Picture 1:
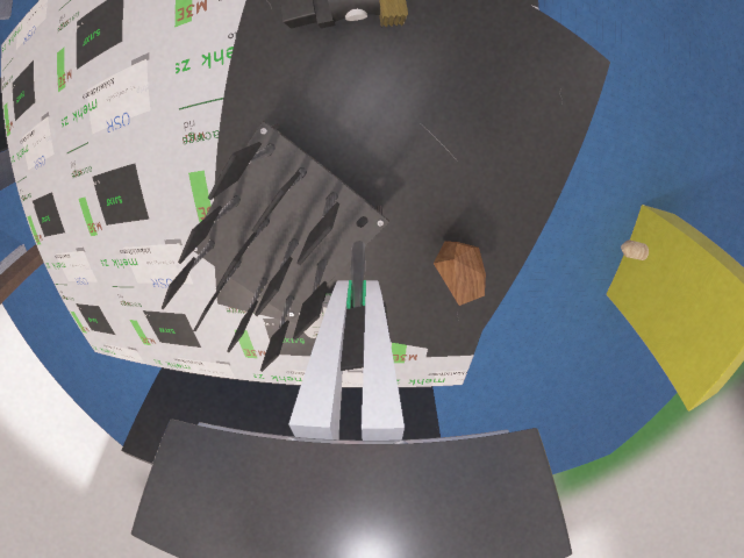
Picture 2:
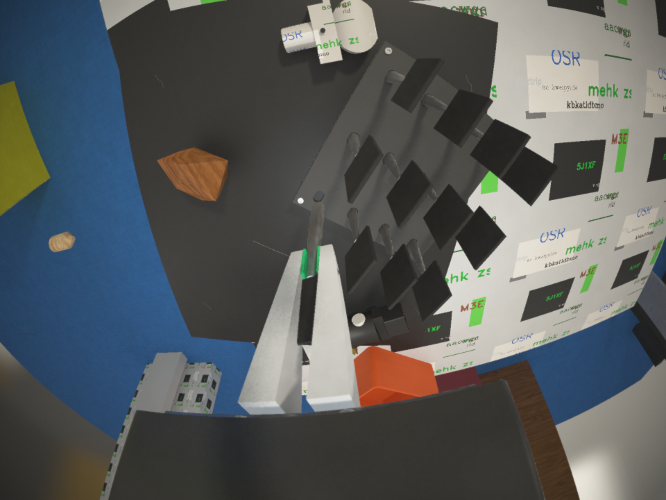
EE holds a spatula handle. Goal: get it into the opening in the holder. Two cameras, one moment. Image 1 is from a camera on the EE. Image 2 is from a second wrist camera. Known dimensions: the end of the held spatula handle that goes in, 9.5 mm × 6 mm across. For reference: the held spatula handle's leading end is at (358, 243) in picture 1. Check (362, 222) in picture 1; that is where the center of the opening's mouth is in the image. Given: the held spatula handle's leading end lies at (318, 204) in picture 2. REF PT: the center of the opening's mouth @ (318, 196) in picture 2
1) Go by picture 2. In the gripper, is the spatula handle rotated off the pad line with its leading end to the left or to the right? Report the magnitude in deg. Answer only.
right, 1.8°
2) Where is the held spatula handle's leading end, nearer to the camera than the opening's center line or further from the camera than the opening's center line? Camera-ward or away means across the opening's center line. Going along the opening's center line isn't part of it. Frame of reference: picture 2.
nearer
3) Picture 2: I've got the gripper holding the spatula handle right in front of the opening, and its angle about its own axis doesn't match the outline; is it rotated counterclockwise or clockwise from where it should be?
It's rotated 35.9° clockwise from where it should be.
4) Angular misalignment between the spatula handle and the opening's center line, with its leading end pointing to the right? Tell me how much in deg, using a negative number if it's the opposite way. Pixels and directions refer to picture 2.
+1.2
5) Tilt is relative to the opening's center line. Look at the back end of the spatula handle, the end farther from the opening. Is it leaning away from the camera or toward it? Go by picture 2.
Away
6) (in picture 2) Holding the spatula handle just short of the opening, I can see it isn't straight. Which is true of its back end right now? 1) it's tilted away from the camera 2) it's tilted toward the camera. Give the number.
1
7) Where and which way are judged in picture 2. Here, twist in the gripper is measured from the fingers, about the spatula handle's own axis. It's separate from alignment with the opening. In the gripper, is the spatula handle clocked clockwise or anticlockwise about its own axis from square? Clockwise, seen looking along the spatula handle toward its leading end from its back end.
anticlockwise
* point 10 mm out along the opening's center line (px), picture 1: (361, 227)
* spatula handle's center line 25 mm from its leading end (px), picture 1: (358, 259)
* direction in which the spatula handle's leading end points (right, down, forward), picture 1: [-0.03, -0.54, 0.84]
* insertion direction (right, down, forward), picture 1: [0.00, -0.57, 0.82]
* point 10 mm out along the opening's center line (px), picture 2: (318, 202)
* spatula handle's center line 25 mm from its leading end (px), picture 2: (316, 222)
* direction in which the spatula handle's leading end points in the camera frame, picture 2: [0.02, -0.59, 0.80]
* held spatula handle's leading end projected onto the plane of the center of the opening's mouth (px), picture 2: (319, 189)
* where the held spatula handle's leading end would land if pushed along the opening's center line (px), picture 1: (359, 228)
